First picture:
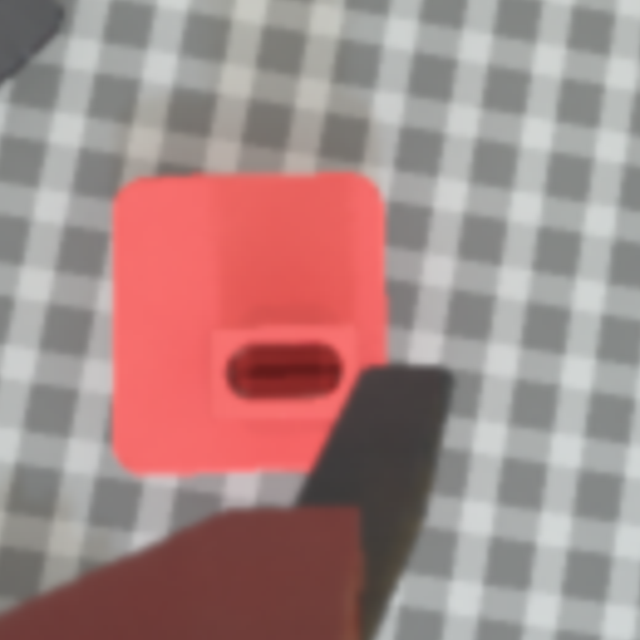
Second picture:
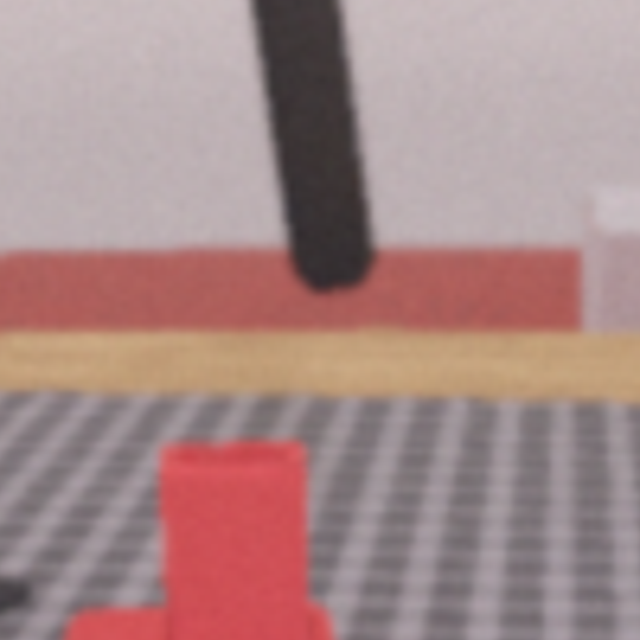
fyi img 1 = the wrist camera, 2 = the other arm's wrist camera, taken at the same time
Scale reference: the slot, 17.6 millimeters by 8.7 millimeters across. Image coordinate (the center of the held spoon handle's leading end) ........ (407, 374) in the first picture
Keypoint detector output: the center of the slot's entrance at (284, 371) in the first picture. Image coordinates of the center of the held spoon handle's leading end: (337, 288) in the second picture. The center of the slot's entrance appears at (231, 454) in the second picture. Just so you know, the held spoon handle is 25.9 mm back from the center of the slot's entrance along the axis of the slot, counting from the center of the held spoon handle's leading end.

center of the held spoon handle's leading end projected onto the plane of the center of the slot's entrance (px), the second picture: (339, 452)
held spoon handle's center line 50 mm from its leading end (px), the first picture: (369, 481)
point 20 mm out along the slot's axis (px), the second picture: (227, 328)
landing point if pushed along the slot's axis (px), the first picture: (398, 373)
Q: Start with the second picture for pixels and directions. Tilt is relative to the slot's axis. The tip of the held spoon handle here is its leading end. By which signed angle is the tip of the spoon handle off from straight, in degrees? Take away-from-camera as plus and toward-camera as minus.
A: +12°
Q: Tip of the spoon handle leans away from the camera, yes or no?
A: Yes
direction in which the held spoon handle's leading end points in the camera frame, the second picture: [0.12, 0.83, 0.55]
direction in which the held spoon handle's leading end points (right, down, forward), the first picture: [0.02, -0.05, 1.00]
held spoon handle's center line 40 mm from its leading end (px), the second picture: (300, 37)
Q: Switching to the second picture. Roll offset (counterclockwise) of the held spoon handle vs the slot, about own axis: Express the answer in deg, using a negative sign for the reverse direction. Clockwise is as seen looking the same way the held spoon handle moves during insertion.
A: -1
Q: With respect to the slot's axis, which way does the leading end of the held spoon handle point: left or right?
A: right
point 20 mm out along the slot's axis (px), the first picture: (281, 372)
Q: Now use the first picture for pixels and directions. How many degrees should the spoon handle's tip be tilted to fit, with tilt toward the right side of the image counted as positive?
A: -7°
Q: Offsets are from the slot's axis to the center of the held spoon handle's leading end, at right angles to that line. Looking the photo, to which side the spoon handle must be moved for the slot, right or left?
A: Left
